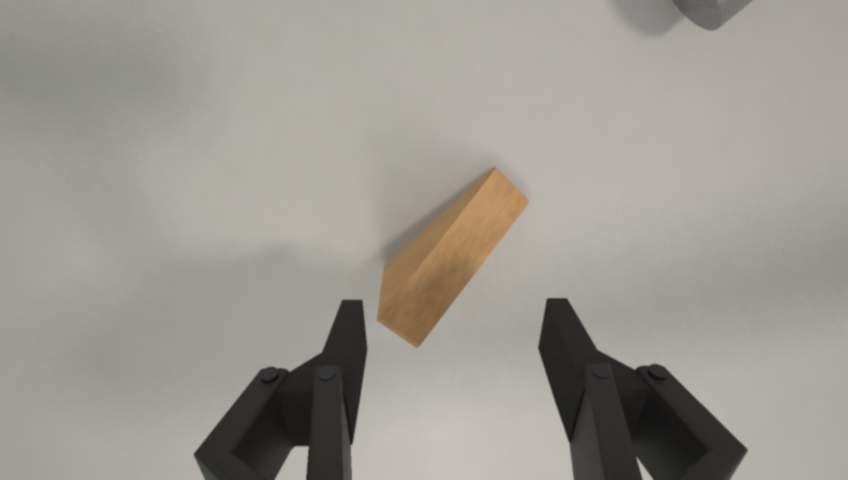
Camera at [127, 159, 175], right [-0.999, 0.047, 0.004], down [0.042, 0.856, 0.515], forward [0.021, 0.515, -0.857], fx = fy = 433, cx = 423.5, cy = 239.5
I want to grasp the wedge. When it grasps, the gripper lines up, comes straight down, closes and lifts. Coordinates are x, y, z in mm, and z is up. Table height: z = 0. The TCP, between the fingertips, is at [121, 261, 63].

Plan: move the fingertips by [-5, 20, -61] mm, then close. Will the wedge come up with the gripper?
No.

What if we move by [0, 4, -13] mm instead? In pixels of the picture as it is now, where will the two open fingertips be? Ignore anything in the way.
[370, 308] and [532, 307]

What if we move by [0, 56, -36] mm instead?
[387, 361] and [513, 360]

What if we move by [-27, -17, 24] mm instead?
[445, 335] and [665, 333]

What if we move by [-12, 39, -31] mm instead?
[409, 344] and [544, 343]

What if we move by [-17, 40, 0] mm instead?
[419, 400] and [574, 399]

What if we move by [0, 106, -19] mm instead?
[393, 457] and [513, 456]

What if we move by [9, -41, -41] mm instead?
[342, 170] and [503, 168]
